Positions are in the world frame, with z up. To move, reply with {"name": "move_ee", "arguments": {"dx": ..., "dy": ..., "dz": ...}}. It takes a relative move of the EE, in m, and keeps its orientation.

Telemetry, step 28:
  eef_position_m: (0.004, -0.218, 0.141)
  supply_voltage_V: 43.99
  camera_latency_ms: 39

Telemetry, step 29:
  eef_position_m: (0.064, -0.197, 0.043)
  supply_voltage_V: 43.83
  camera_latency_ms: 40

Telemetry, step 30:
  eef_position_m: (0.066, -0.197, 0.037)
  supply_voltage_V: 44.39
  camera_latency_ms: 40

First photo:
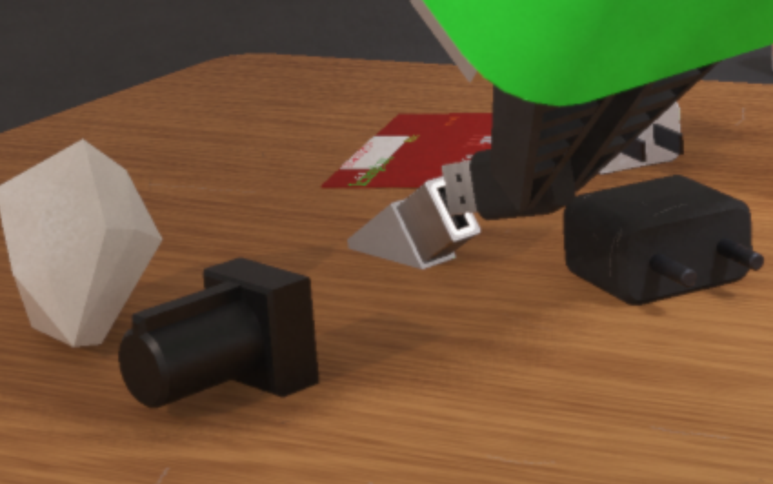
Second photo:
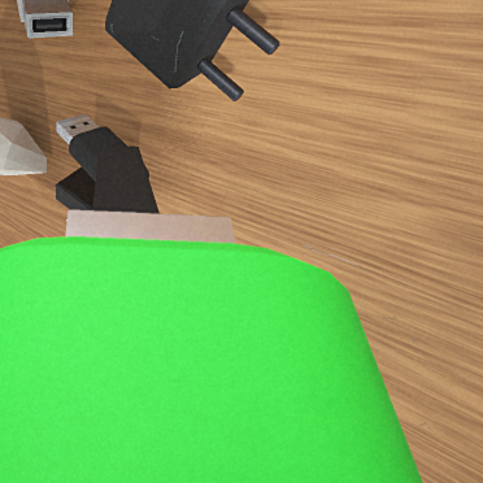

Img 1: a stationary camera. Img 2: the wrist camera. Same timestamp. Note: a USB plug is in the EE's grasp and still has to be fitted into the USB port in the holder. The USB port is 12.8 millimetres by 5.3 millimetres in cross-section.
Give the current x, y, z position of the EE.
(0.066, -0.197, 0.037)
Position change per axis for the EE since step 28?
(0.062, 0.021, -0.104)
